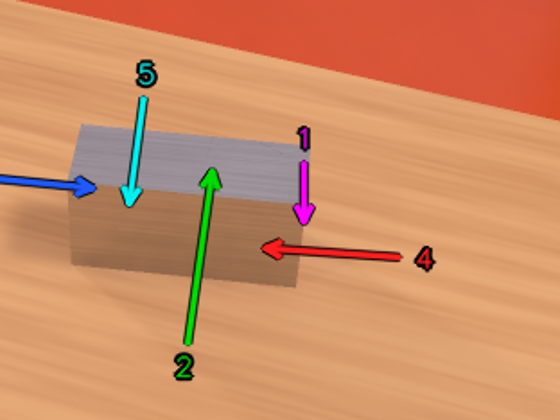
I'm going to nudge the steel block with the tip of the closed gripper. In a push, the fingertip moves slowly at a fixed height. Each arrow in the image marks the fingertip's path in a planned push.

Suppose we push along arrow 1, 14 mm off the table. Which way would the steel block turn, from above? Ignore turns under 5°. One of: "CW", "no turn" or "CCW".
CW

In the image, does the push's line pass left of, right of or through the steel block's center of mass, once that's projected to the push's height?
Right of it

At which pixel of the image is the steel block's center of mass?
(189, 206)

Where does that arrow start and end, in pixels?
From (303, 163) to (303, 221)
